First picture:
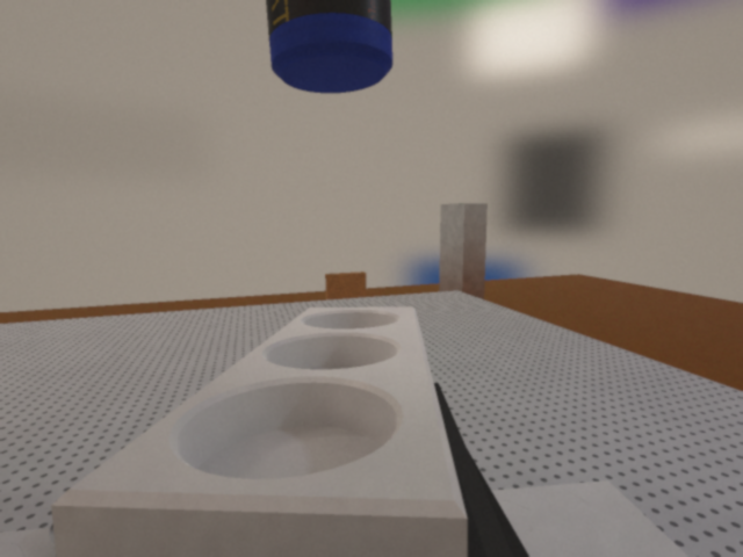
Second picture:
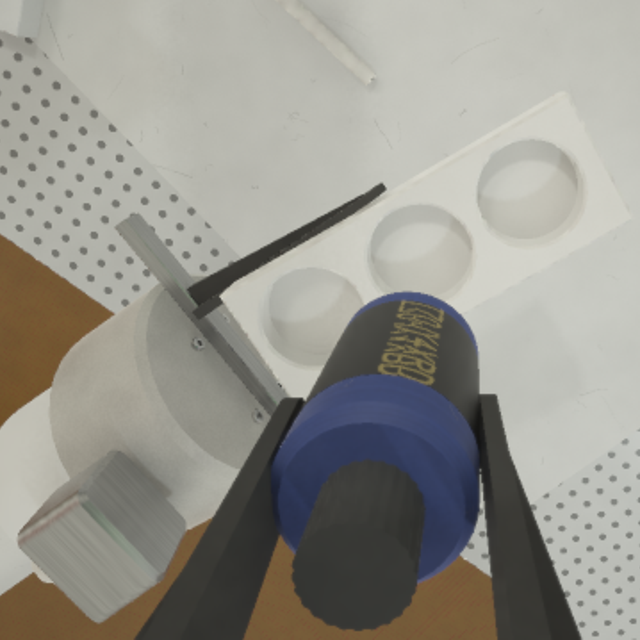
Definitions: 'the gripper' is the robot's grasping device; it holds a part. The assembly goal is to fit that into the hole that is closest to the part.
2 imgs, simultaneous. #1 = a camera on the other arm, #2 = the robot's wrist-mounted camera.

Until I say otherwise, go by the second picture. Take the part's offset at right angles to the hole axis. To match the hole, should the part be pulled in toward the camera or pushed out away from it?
Pulled in
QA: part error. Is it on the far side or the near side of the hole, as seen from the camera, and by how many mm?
Far side, 2.6 mm
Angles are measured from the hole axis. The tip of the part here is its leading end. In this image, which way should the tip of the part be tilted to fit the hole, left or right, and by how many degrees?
Left, 3 degrees
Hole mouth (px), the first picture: (332,347)
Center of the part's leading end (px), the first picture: (333,76)
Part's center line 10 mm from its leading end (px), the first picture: (330,32)
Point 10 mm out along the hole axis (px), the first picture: (331,310)
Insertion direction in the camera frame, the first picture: [0.02, 1.00, 0.09]
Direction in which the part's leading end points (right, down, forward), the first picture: [0.05, 0.99, 0.14]
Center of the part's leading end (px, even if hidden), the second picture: (409,354)
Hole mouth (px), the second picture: (420,257)
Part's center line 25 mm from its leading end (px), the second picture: (394,415)
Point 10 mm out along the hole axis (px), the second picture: (419,266)
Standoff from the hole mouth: 68.0 mm
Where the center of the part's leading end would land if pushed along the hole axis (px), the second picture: (420,265)
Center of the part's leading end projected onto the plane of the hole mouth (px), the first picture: (340,349)
